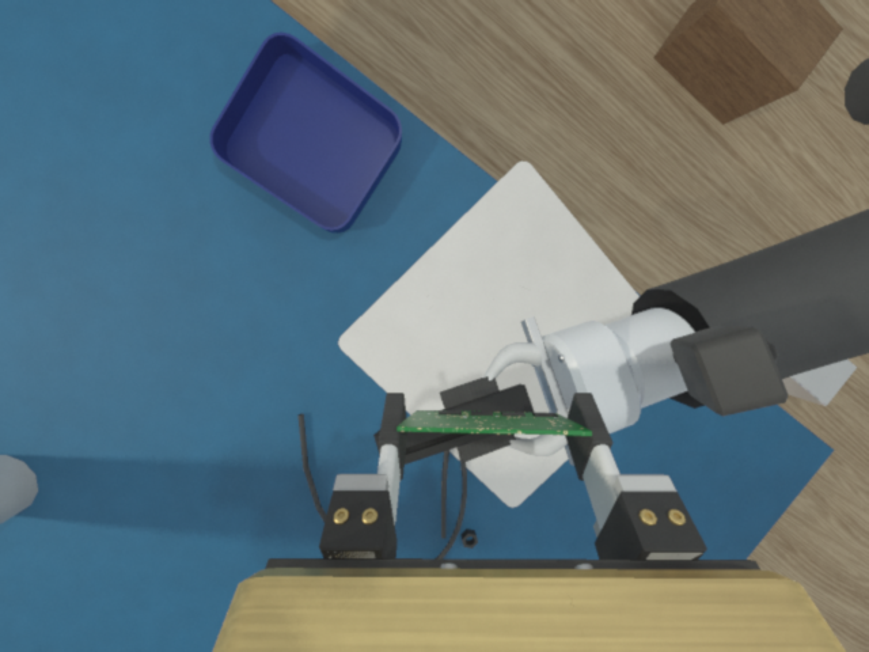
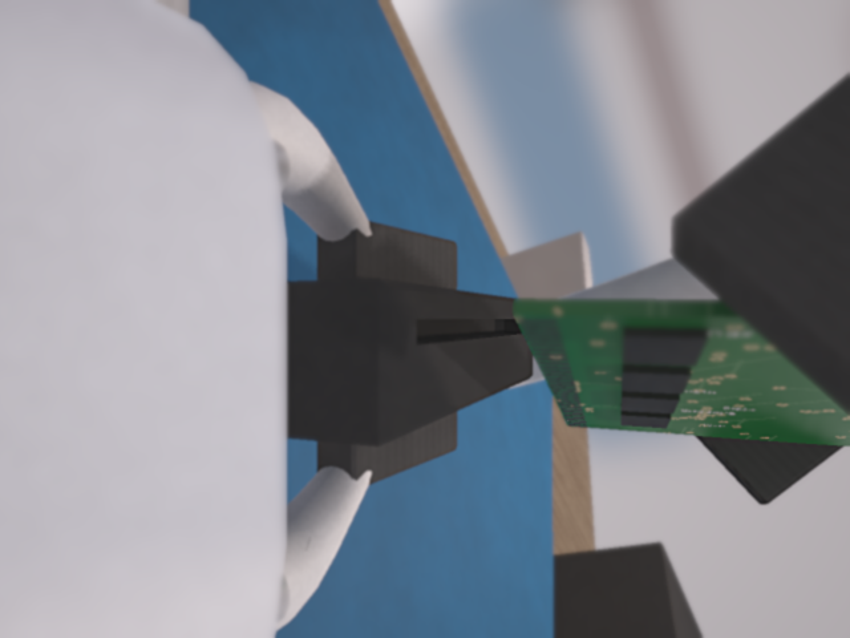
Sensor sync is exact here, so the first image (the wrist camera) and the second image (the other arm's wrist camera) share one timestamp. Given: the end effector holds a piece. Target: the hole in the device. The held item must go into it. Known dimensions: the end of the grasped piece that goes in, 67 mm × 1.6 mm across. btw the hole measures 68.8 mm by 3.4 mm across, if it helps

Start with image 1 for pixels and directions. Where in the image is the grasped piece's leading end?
(485, 412)
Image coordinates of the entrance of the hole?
(455, 435)
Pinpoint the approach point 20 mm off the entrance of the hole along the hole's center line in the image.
(456, 442)
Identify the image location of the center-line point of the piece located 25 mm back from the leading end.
(488, 420)
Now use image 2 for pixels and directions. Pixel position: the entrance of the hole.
(488, 328)
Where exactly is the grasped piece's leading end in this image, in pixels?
(549, 384)
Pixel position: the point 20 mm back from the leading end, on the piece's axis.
(699, 392)
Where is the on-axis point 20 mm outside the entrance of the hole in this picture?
(603, 328)
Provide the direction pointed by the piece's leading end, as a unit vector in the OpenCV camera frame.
[-0.95, -0.02, 0.31]
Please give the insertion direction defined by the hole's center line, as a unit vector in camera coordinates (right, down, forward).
[-0.93, 0.00, 0.37]
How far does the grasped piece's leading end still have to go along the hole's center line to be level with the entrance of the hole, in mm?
14 mm
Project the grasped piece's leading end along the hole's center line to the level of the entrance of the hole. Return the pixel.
(458, 380)
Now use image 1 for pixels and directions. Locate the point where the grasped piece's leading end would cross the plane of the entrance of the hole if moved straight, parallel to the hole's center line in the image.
(482, 409)
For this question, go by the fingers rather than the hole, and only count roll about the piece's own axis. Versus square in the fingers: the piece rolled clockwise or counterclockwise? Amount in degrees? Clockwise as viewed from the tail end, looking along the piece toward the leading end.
0.6° clockwise
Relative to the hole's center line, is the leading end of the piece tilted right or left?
right
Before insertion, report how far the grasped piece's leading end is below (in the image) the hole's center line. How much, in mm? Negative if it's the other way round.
-13
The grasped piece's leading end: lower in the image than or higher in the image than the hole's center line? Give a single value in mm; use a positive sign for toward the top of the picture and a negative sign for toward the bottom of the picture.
13
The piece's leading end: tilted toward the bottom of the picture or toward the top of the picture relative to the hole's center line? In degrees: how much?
0.2° up
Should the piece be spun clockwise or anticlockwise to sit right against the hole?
anticlockwise
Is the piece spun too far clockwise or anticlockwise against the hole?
clockwise
